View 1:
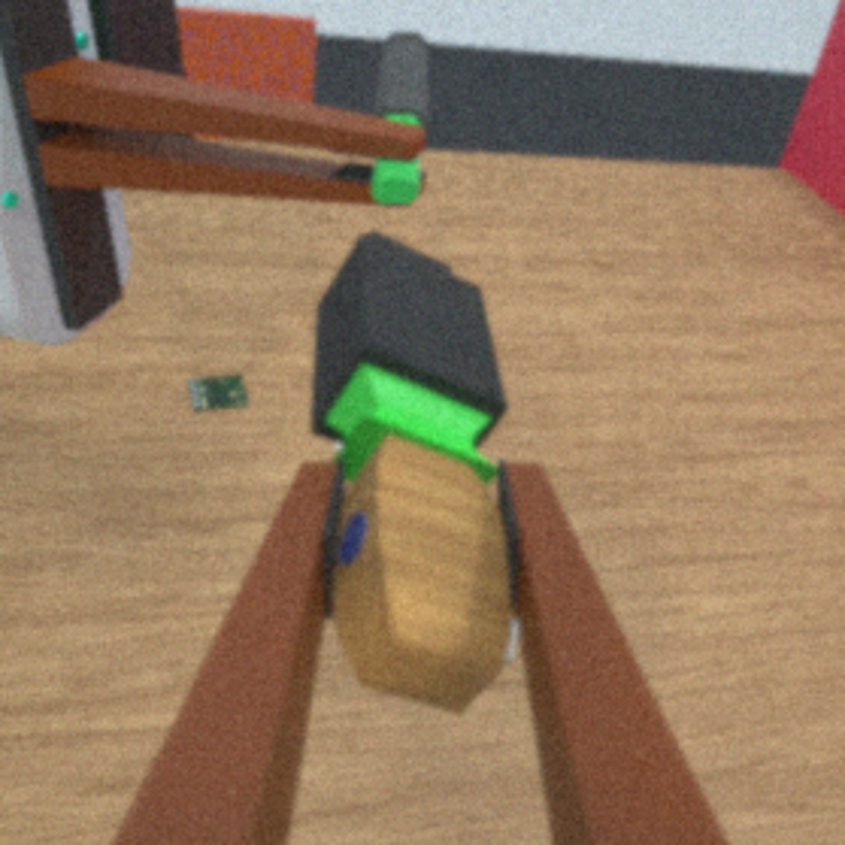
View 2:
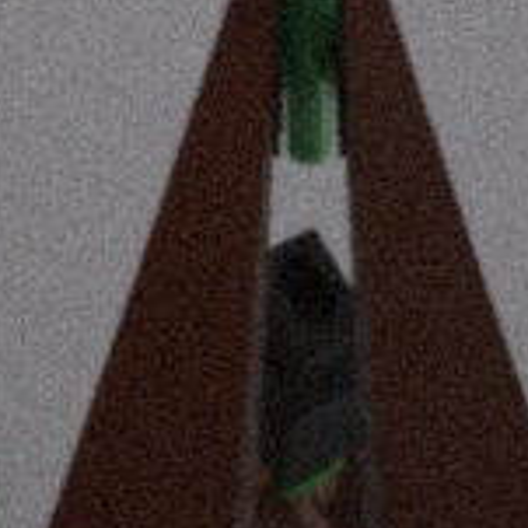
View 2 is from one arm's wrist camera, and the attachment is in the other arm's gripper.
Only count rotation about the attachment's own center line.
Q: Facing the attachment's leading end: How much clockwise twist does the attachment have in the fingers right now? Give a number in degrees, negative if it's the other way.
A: -30
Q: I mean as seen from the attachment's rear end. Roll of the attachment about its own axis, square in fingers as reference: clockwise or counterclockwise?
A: Clockwise
